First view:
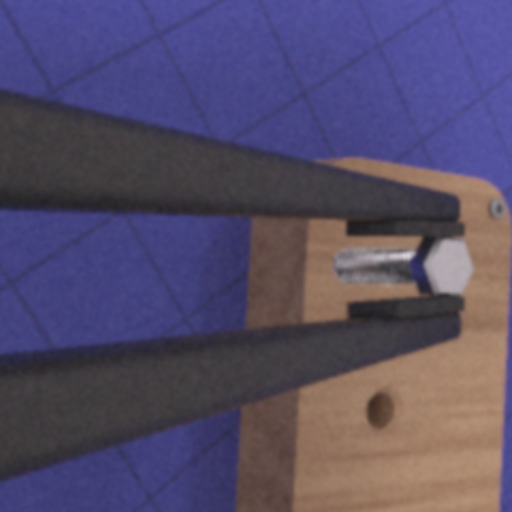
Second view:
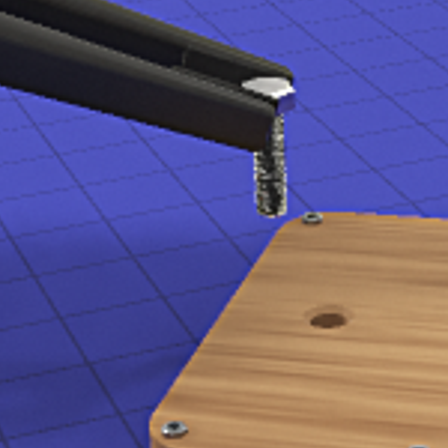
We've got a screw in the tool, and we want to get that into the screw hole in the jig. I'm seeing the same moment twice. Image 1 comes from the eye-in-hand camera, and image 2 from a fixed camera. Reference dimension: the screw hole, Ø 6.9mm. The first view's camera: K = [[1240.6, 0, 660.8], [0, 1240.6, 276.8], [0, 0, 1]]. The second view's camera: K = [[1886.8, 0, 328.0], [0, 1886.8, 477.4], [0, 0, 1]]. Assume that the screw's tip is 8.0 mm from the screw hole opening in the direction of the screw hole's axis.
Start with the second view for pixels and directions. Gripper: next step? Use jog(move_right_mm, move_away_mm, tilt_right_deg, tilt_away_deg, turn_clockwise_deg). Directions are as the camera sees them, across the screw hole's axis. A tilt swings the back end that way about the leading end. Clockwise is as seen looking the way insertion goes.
jog(9.4, -29.4, -1, 0, 0)
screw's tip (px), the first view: (345, 266)
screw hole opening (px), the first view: (384, 411)
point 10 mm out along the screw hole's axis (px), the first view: (423, 415)
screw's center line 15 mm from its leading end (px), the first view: (408, 266)
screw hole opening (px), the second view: (328, 316)
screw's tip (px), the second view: (272, 211)
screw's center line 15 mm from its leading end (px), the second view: (268, 136)
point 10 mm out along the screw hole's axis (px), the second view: (326, 265)
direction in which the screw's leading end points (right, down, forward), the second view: [0.03, 0.85, 0.52]
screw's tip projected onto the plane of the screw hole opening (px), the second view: (274, 250)
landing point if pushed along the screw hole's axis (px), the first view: (314, 265)
